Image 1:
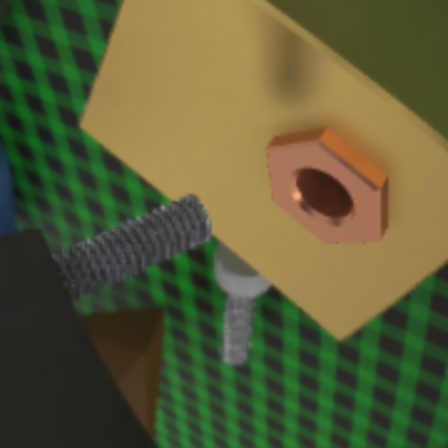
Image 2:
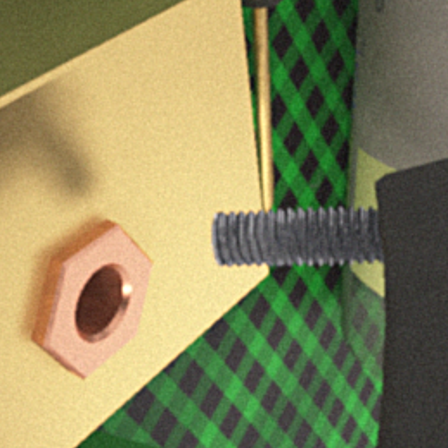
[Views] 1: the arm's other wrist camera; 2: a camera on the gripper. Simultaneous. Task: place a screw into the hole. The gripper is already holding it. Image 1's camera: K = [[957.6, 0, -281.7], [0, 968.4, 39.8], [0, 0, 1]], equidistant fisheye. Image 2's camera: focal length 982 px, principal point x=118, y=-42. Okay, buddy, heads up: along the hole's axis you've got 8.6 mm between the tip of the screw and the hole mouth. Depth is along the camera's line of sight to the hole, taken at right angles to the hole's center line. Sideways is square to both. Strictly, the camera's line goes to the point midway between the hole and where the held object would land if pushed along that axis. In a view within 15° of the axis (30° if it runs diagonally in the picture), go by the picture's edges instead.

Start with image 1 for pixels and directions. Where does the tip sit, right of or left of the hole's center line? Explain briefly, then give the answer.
Tip at x=200, y=216, hole at x=321, y=197
Gap along the axis ≈ 8.6 mm
Pushed straight in, it lands at x=239, y=164
Its miss has a component of 86.8 px left
Scale that way ≈ 8.52 px/mm
Offset = 86.8 / 8.52 = 10.2 mm
Answer: left
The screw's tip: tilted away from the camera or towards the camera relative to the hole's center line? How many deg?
towards, 5°
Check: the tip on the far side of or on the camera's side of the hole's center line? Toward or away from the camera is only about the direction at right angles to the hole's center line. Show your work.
Image 1: tip at x=200, y=216, hole at x=321, y=197
Image 2: tip at x=217, y=239, hole at x=103, y=302
Let g be the gap along the axis, d the offset away from image 1's camera, and s the offset to the right in image 1
s ≈ -10.2 mm
In image 1 it looks 9.6 mm out along the axis: 0.83 g + 0.56 d + 0.03 s = 9.6
In image 2 it looks 8.3 mm out along the axis: 0.79 g - 0.48 d - 0.39 s = 8.3
Solving: g = 8.5 mm, d = 5.0 mm
Answer: far side
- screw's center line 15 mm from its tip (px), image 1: x=82, y=268
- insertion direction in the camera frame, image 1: [0.74, -0.61, 0.28]
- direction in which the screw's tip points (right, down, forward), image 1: [0.94, -0.34, -0.05]
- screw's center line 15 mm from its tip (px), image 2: x=359, y=235
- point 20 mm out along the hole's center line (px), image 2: x=254, y=377
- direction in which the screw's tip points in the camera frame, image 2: [-0.93, 0.13, 0.34]
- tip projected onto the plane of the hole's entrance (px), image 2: x=157, y=215
